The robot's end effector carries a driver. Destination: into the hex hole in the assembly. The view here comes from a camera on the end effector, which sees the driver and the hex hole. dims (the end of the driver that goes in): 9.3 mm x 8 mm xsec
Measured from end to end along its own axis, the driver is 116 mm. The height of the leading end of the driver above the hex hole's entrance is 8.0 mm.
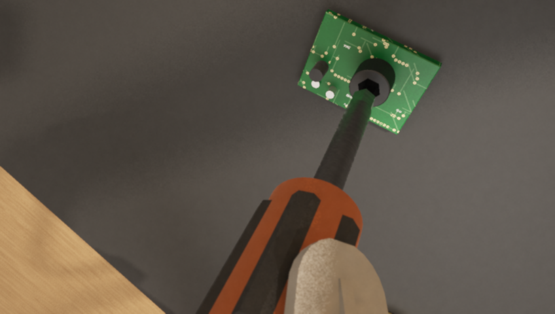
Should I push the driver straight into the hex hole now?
No. Twist the driver 17° anticlockwise, as seen from its rear end. Then guide it straight in.
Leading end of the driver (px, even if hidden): (364, 98)
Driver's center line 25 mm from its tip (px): (350, 131)
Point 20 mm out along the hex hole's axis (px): (356, 113)
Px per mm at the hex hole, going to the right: 2.5
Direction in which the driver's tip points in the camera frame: [0.34, -0.56, 0.75]
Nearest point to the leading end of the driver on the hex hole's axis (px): (364, 98)
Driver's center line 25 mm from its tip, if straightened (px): (347, 132)
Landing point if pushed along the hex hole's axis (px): (368, 89)
